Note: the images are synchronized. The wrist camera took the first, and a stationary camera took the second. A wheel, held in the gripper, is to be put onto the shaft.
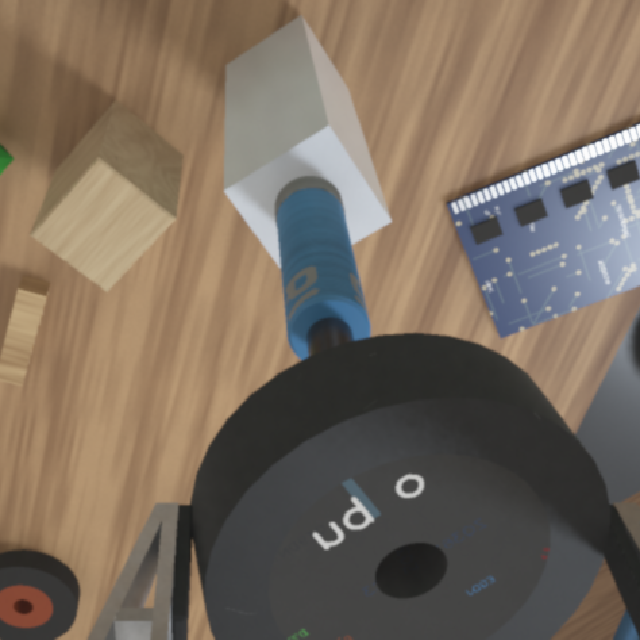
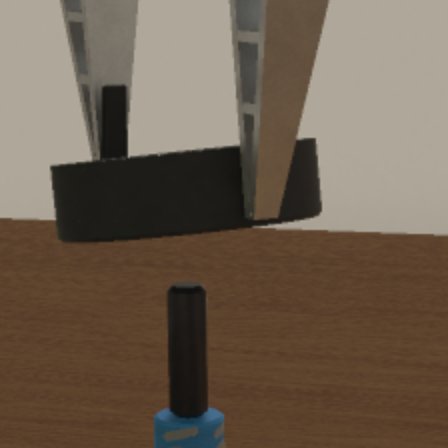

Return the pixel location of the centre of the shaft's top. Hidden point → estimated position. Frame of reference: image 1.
(344, 429)
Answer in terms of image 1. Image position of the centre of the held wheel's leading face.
(377, 492)
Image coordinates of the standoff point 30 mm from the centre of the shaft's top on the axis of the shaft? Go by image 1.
(370, 590)
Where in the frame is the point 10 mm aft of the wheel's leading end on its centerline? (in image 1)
(400, 545)
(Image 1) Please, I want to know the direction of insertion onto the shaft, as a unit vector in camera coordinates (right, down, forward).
[0.00, -0.49, 0.87]
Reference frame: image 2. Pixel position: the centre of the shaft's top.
(186, 284)
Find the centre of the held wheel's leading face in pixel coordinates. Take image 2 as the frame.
(189, 228)
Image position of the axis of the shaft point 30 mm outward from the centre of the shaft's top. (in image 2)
(183, 123)
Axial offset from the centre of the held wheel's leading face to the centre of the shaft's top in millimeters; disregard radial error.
9.8 mm
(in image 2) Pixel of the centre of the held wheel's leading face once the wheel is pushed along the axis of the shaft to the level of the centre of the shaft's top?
(190, 279)
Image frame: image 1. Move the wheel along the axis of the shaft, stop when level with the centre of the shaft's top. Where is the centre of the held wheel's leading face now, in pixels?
(368, 446)
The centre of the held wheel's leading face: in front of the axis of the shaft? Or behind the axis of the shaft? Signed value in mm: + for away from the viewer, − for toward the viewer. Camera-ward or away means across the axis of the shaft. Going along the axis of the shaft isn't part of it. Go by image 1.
3.6
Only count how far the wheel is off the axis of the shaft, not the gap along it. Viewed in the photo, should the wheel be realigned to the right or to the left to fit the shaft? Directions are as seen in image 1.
Left
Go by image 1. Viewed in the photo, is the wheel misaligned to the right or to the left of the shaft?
Right
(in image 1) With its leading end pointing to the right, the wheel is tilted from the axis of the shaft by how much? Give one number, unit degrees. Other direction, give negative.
-9
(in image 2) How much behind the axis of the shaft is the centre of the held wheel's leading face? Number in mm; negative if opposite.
4.5
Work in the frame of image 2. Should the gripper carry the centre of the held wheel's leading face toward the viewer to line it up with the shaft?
yes
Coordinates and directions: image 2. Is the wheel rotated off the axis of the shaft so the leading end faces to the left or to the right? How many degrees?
5° right
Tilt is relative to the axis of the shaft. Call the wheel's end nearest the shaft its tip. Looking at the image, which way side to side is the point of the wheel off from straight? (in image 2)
Right
